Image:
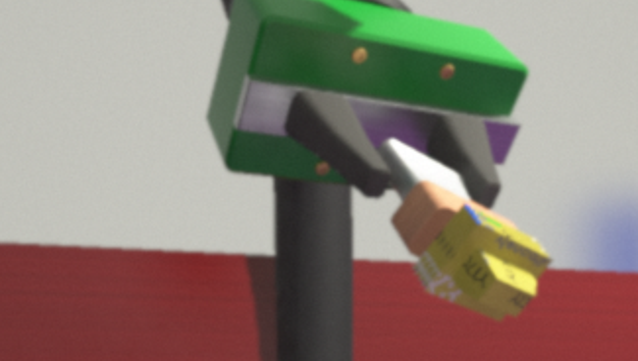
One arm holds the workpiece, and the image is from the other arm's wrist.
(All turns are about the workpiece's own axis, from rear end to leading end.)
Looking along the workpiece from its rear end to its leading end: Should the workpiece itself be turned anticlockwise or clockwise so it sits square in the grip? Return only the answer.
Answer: Clockwise
